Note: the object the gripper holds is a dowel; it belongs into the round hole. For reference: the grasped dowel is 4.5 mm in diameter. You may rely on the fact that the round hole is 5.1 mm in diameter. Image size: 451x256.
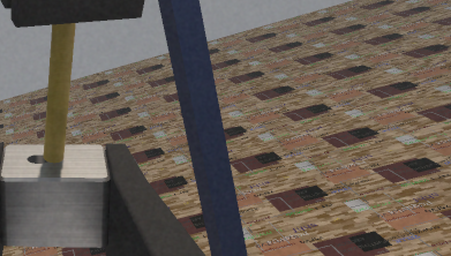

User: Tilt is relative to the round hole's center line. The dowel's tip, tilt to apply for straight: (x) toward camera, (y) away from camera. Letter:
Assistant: x

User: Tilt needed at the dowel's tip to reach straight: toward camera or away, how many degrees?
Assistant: Toward, 12°

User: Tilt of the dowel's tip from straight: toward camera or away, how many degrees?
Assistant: Away, 12°

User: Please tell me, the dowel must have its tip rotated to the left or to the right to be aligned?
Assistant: To the right.

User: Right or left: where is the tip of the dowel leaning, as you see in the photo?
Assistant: left

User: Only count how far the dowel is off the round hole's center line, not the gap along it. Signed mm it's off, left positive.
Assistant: -3.3 mm

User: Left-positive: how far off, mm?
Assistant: -3.3 mm

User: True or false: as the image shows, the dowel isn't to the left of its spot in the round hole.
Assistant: True
